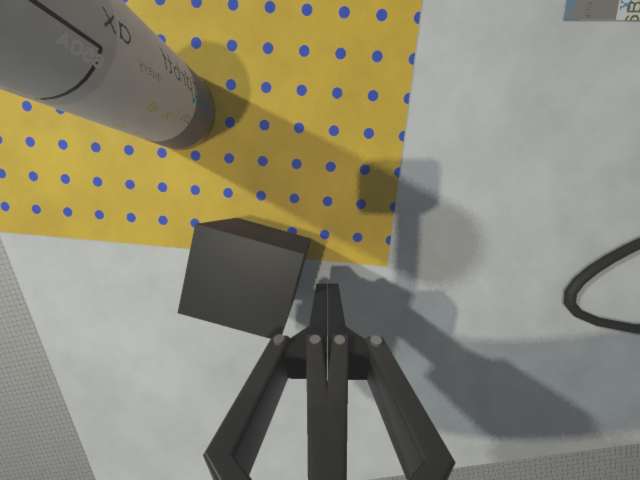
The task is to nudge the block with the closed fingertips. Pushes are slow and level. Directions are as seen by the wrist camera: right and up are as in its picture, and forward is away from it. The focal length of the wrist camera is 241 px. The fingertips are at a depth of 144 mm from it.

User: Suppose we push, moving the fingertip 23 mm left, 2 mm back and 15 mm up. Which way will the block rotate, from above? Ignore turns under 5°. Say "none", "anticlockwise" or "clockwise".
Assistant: anticlockwise

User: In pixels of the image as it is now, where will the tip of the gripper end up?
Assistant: [288, 271]

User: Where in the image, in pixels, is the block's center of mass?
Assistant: [255, 269]

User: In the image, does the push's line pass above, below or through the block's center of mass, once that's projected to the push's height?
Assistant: Above it
